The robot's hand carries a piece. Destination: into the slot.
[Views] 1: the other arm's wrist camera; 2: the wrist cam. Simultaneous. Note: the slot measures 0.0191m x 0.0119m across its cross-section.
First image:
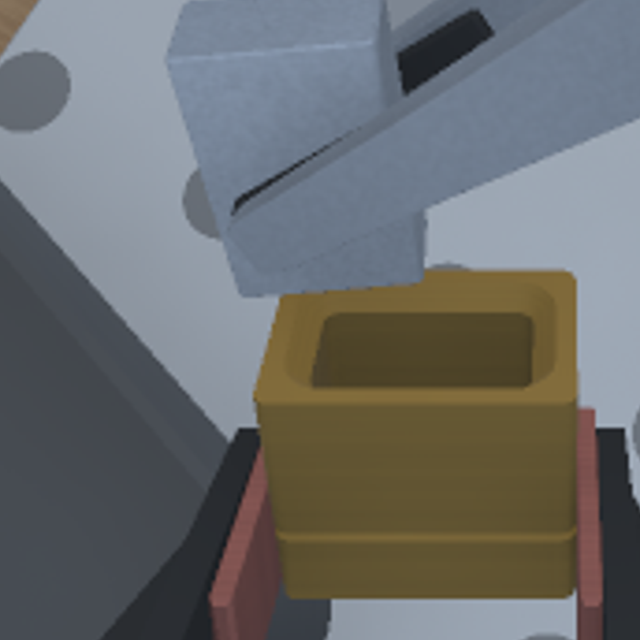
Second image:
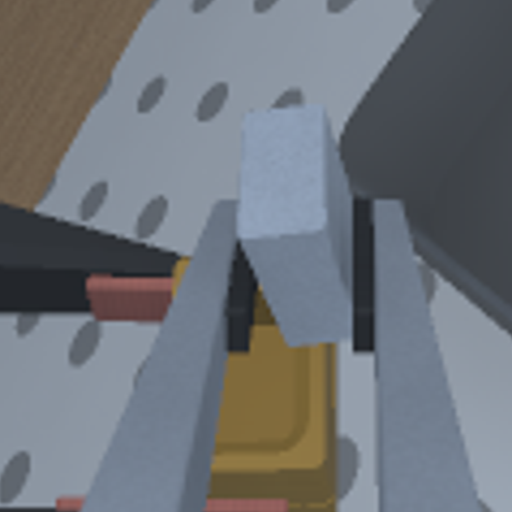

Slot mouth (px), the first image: (423, 332)
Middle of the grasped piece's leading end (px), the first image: (335, 258)
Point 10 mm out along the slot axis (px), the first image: (416, 236)
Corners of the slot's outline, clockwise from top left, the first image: (323, 293), (533, 293), (531, 374), (304, 374)
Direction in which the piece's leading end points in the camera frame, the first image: [0.09, 0.75, 0.66]
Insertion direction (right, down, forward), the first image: [0.00, 0.82, 0.58]
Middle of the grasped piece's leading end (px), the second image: (324, 281)
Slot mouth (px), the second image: (245, 356)
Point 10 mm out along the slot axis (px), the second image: (234, 324)
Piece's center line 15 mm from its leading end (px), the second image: (300, 217)
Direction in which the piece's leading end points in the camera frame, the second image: [0.17, 0.66, 0.73]
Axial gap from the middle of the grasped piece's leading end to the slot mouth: 1.3 mm
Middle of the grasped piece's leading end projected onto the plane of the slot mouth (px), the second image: (325, 286)
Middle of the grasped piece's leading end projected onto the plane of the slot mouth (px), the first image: (336, 270)
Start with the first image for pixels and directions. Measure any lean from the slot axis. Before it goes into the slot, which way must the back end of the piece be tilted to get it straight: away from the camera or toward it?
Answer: The back end must be tilted 6° away from the camera.
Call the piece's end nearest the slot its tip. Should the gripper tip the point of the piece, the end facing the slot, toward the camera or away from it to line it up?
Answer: Toward the camera
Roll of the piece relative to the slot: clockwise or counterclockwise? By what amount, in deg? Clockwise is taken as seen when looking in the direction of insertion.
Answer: 1° counterclockwise
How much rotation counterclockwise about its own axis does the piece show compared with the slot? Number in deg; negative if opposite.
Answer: 1
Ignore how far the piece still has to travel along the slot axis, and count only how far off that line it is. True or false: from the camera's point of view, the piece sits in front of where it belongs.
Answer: False
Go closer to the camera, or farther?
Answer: Closer.
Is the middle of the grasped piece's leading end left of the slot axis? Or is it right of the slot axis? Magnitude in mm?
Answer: 7.2 mm left
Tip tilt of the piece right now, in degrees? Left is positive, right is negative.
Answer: -6°
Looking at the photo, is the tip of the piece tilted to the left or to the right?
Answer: To the right.
